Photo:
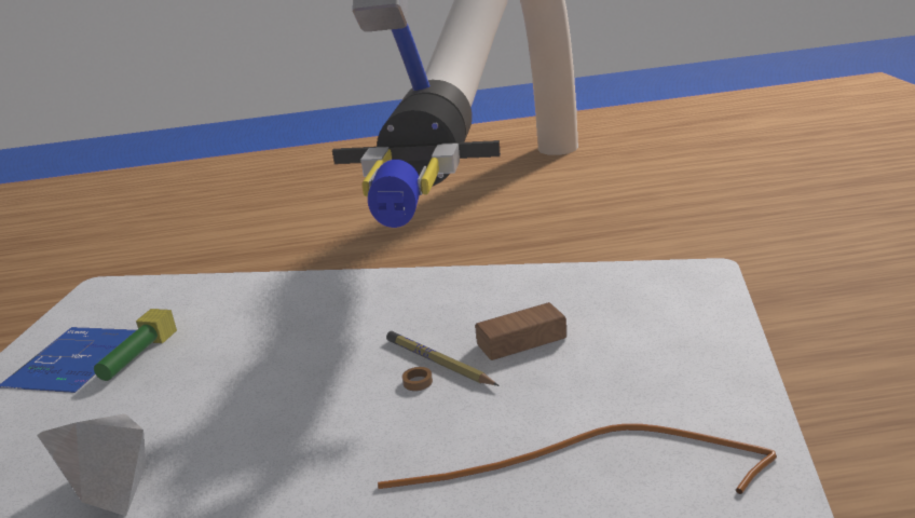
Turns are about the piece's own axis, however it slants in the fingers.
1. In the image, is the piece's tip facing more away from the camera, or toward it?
Toward
